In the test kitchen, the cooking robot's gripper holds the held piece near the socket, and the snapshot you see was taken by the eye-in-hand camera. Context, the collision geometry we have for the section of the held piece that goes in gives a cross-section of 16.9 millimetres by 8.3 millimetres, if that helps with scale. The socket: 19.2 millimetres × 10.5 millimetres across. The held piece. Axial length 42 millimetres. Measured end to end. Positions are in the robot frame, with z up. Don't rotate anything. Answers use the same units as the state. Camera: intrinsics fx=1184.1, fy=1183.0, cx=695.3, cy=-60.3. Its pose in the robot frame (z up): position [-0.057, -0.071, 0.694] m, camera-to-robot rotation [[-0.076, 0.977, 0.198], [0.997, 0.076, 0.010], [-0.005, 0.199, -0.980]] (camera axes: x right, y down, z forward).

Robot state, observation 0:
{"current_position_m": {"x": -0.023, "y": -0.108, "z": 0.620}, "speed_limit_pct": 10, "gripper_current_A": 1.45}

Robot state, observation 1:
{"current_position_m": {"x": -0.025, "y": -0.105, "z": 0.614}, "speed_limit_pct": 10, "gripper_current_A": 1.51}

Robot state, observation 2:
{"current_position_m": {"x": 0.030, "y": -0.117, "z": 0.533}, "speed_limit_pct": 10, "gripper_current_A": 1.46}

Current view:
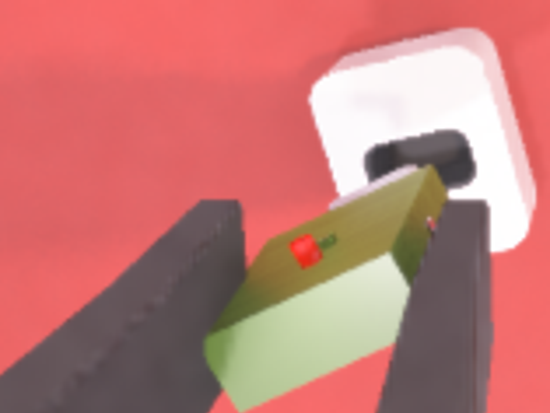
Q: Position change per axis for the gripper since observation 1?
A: {"x": 0.055, "y": -0.012, "z": -0.081}
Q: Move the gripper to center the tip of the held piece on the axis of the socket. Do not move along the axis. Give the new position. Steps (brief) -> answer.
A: Now at {"x": 0.030, "y": -0.117, "z": 0.533}
Move by {"x": 0.004, "y": 0.000, "z": 0.000}
x: 0.030 + 0.004 = 0.034
y: -0.117 + 0.000 = -0.117
z: 0.533 + 0.000 = 0.533
Answer: {"x": 0.034, "y": -0.117, "z": 0.533}
